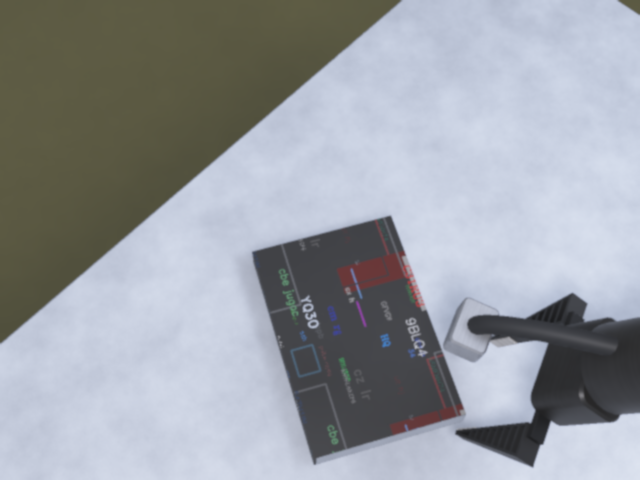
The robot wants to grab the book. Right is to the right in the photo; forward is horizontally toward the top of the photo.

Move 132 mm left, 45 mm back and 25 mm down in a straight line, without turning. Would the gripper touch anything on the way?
Yes.
